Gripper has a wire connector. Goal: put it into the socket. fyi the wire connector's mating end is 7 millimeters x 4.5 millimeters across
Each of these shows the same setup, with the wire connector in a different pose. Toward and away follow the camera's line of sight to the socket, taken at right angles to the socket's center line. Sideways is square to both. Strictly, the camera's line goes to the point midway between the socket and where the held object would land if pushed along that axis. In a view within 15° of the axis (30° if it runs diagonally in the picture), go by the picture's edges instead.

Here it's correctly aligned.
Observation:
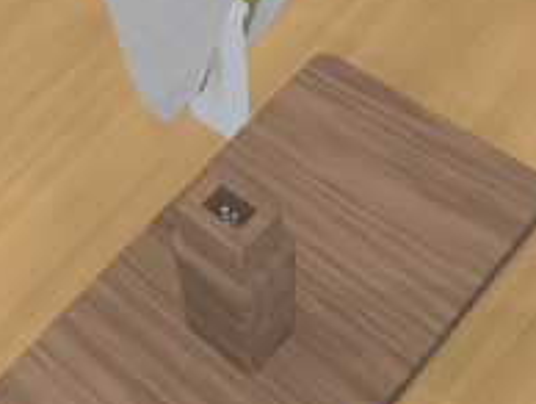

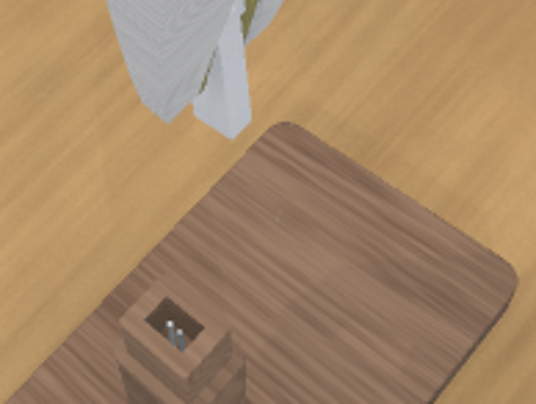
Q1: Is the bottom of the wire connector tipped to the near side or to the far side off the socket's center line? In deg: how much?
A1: Near side, 2.6°
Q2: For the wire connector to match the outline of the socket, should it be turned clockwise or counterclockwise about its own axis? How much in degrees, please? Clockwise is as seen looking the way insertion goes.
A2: 0.0°
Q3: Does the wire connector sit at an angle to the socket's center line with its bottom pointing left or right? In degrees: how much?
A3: Right, 2.9°
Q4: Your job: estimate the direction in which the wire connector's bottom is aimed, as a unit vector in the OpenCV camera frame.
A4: [0.22, 0.62, 0.75]

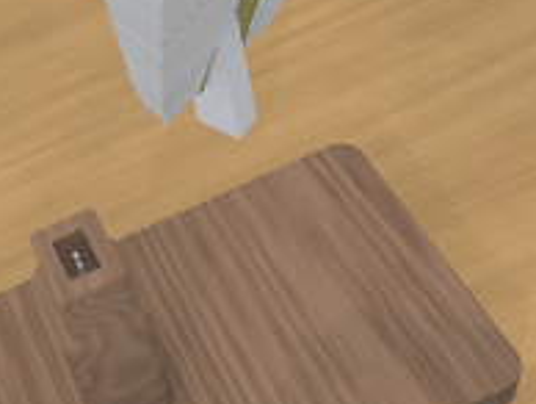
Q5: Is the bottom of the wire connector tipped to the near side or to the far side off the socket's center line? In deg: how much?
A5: Far side, 0.4°
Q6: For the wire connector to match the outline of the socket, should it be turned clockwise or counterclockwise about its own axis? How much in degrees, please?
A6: Clockwise, 29.1°
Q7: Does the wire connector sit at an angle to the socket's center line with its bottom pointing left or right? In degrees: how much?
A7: Right, 3.1°
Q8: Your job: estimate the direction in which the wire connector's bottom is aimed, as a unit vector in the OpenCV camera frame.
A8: [0.27, 0.64, 0.72]

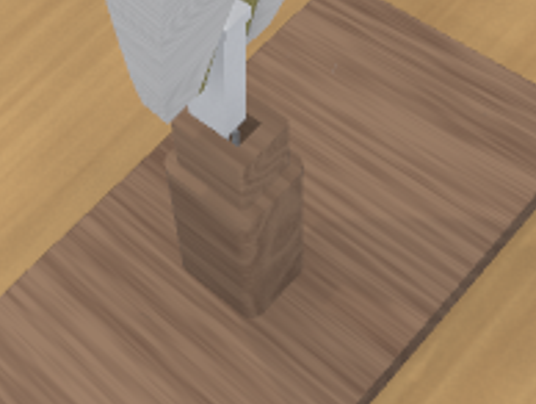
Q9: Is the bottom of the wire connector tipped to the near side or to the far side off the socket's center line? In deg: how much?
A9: Far side, 1.7°
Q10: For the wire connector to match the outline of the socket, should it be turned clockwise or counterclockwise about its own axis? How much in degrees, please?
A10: Clockwise, 1.2°
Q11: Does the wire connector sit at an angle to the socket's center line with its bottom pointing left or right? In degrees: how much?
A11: Left, 1.9°
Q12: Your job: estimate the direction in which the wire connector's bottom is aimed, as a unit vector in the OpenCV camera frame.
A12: [0.16, 0.59, 0.79]

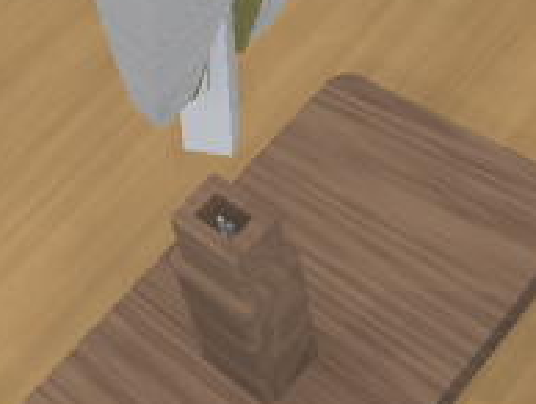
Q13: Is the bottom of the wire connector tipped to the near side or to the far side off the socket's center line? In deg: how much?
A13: Near side, 11.3°
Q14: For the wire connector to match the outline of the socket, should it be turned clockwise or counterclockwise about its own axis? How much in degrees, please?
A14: Clockwise, 28.0°
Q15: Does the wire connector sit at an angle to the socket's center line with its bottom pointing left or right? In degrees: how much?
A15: Left, 7.9°
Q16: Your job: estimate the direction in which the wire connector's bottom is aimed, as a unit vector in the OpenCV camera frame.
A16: [0.15, 0.81, 0.56]

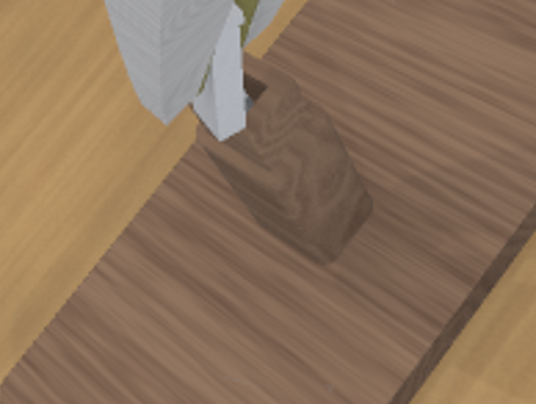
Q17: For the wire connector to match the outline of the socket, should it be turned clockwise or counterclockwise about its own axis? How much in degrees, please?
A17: Counterclockwise, 16.2°
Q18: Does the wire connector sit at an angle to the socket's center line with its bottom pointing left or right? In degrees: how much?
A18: Left, 15.4°
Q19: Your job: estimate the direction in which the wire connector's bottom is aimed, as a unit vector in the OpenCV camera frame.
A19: [0.19, 0.61, 0.77]

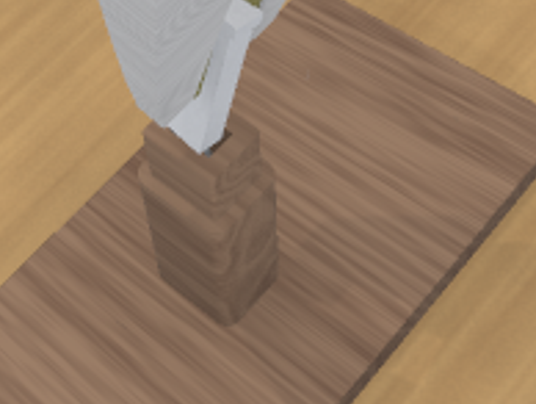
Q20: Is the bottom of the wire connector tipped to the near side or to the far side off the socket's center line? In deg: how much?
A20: Near side, 4.2°
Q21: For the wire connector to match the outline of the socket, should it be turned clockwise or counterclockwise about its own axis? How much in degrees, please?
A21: Counterclockwise, 3.9°
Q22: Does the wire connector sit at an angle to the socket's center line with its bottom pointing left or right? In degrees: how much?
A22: Left, 13.8°
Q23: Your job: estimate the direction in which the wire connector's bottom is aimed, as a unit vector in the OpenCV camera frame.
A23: [-0.05, 0.68, 0.73]

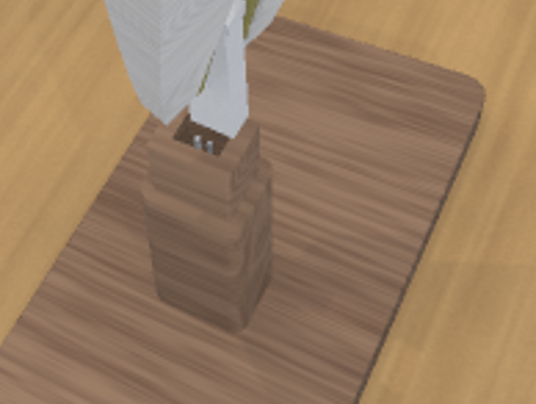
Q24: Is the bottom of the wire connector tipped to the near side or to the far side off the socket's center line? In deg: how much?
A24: Far side, 2.8°
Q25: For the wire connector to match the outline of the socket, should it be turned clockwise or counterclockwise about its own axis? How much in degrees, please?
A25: Counterclockwise, 3.6°
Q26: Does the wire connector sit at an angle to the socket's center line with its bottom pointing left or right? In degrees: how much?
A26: Right, 1.5°
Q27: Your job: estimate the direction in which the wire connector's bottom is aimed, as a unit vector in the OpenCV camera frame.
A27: [0.19, 0.61, 0.77]
